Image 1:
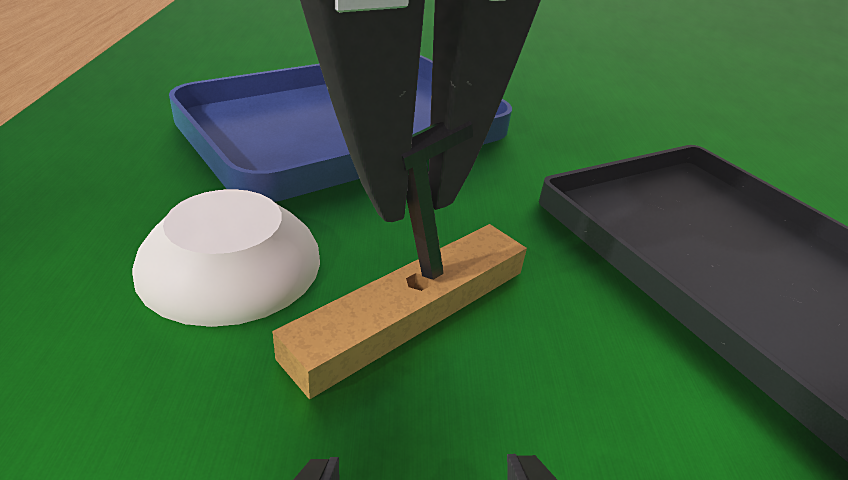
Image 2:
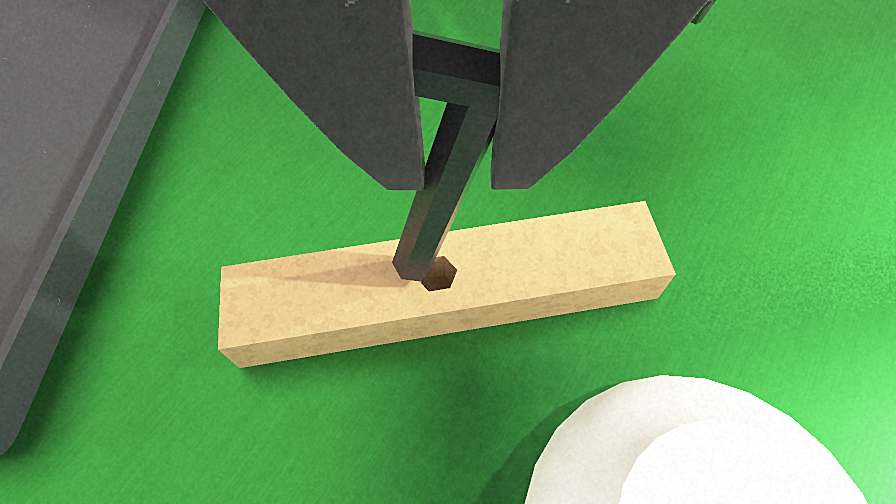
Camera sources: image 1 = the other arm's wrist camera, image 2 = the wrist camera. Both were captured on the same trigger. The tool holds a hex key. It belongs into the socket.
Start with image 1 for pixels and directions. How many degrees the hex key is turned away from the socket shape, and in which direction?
10° clockwise
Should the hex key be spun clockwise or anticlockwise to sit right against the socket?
anticlockwise
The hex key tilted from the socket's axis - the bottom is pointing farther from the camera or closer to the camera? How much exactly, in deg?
Farther, 12°
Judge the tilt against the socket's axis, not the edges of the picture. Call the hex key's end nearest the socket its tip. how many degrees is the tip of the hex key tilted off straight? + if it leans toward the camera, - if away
-12°
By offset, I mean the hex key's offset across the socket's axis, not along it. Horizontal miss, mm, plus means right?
4.4 mm
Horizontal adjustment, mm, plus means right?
-4.4 mm
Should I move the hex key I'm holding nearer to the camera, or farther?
I should move it nearer.
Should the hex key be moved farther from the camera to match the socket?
No
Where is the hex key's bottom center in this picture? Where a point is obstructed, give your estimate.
(432, 271)
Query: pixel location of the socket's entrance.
(418, 281)
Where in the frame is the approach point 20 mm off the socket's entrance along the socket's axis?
(423, 235)
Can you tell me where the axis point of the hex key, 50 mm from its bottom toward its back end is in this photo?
(412, 159)
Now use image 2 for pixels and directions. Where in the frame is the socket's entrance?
(436, 273)
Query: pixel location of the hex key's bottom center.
(411, 266)
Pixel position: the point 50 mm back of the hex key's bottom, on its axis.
(482, 93)
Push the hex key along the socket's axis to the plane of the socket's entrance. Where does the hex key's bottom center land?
(412, 272)
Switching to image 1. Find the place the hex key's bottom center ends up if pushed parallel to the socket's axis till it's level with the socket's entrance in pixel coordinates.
(431, 277)
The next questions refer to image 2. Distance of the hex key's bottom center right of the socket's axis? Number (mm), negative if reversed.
-5.2
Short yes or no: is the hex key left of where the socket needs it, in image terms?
Yes
